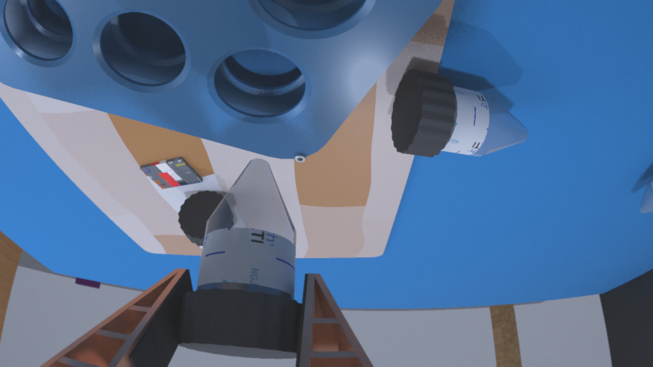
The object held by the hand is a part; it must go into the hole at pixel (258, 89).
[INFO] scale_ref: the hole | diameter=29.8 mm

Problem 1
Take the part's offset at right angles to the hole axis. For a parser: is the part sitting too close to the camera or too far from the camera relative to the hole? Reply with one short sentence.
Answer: It is too far from the camera.
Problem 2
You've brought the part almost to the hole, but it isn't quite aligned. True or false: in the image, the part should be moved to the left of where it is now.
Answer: True
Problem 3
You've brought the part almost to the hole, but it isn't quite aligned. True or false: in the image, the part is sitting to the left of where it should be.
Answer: False
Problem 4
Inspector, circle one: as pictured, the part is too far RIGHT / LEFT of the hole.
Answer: Right
